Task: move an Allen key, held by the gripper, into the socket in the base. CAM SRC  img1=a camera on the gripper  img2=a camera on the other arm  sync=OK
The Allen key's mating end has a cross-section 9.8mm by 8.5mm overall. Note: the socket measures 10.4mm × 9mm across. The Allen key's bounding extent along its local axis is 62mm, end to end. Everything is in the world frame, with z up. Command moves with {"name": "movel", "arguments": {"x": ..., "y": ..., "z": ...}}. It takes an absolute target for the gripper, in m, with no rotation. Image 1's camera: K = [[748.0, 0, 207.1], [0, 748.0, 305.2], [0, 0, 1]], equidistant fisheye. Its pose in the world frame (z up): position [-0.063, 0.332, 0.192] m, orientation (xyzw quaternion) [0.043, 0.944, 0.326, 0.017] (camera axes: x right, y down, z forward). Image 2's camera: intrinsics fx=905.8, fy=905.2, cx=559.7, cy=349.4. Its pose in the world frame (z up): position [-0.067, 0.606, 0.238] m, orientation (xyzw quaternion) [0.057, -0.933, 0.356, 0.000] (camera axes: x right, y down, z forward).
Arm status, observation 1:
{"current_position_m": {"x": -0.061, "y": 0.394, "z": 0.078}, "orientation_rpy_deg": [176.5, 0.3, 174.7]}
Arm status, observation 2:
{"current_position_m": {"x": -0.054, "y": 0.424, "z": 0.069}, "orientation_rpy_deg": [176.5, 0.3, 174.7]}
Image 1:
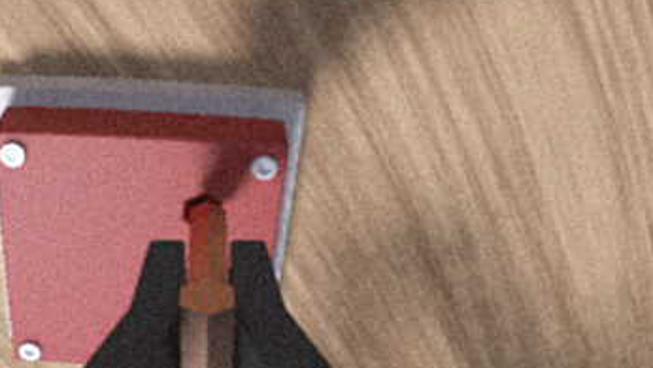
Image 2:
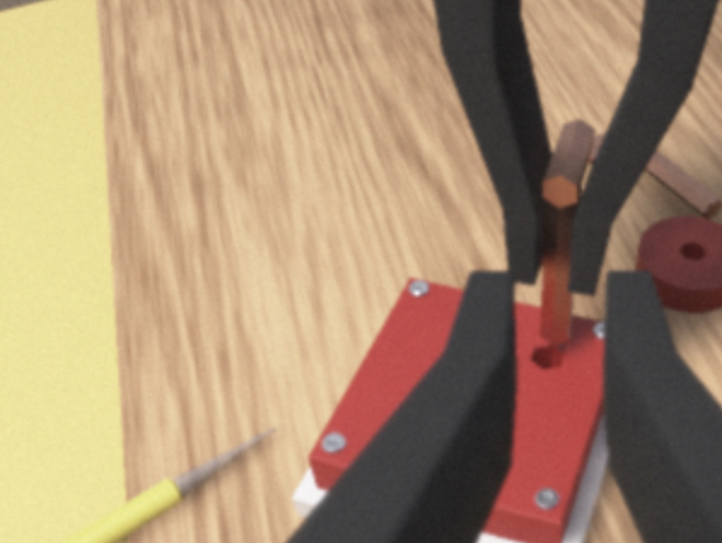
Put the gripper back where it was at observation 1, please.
{"name": "movel", "arguments": {"x": -0.061, "y": 0.394, "z": 0.078}}
